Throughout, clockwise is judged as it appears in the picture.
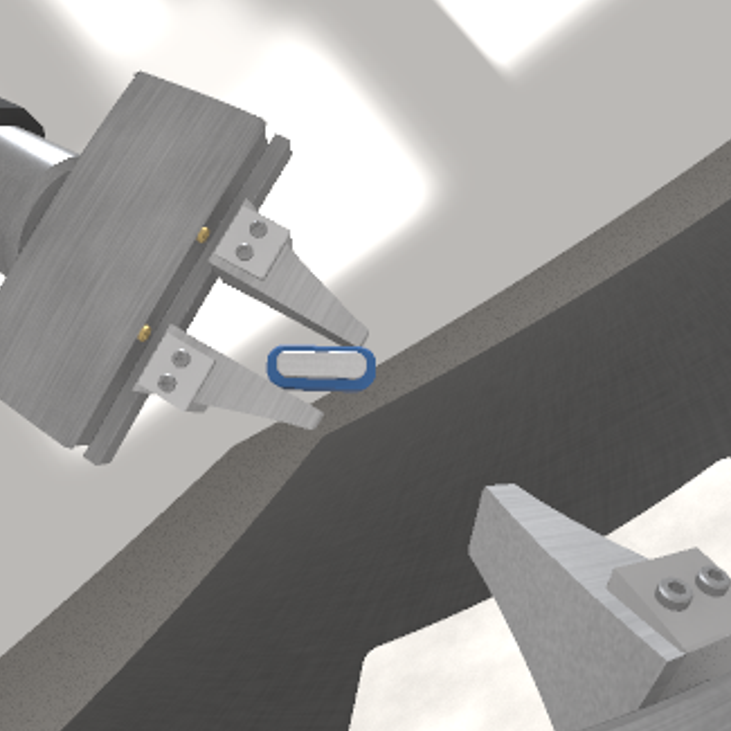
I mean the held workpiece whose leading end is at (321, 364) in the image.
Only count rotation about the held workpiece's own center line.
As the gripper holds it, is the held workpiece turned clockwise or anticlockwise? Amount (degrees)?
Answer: Anticlockwise, 28°

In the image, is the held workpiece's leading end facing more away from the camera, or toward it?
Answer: Toward
